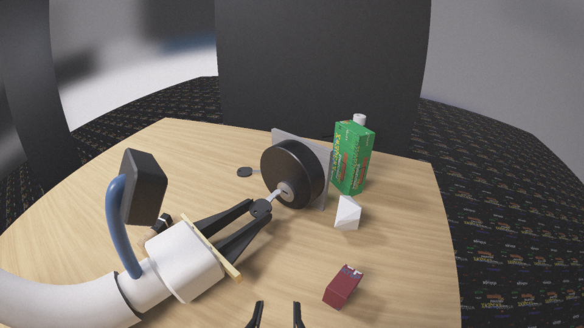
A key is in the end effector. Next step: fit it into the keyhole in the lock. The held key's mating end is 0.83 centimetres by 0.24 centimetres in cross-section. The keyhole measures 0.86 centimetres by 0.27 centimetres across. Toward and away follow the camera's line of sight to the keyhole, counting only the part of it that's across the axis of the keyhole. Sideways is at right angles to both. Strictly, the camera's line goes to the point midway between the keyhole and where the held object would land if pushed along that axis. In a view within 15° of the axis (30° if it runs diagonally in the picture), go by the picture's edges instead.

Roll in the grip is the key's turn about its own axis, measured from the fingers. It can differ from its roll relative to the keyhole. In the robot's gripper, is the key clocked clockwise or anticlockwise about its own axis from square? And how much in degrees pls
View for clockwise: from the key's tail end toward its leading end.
Hard to tell from this view: somewhere between 49 deg clockwise and 9 deg anticlockwise. I'd look again from closer, or from another side.
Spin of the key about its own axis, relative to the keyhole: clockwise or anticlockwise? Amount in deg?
Unclear from this view: somewhere between 41 deg clockwise and 17 deg anticlockwise. A closer look or another angle would help.
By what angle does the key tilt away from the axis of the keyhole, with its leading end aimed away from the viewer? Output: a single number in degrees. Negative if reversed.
-10
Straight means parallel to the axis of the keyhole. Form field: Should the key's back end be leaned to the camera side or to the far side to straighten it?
The back end should be leaned 10° to the camera side.
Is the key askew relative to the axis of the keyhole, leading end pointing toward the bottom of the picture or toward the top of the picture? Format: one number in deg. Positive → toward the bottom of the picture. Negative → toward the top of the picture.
-7
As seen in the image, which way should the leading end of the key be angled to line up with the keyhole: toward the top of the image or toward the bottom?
bottom
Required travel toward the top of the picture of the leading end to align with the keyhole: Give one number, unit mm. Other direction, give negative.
-6
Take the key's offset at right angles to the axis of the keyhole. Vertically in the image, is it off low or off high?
High
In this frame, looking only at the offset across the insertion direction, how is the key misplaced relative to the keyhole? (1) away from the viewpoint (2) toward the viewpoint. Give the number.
1
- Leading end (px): (280, 190)
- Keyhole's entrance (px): (285, 192)
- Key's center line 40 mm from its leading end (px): (256, 211)
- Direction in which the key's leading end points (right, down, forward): [0.65, -0.57, 0.51]
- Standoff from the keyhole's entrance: 0 mm
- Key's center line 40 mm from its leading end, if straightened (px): (255, 207)
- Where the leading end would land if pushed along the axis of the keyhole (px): (280, 189)
